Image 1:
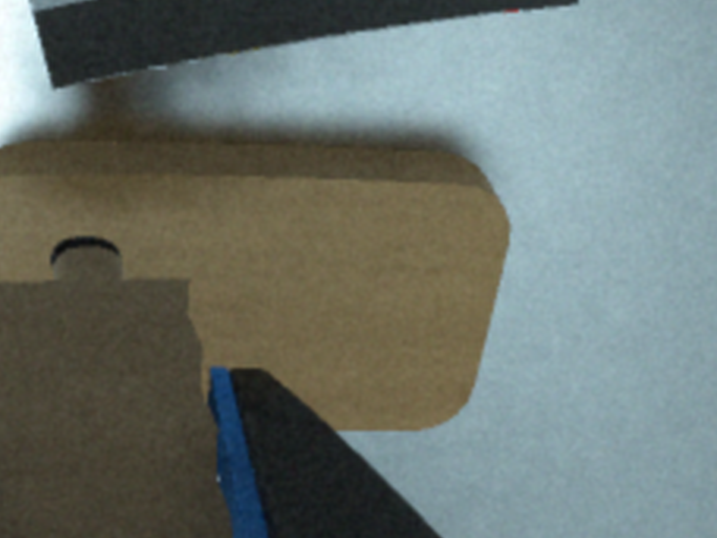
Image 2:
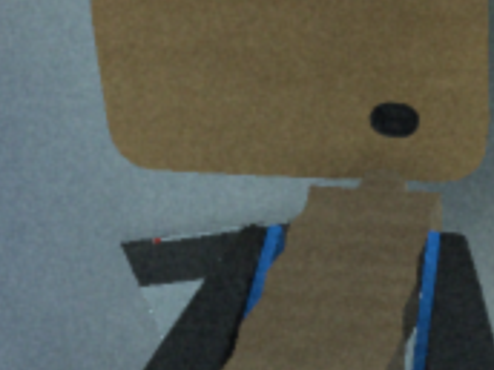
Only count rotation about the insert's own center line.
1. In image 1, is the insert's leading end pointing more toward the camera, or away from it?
away
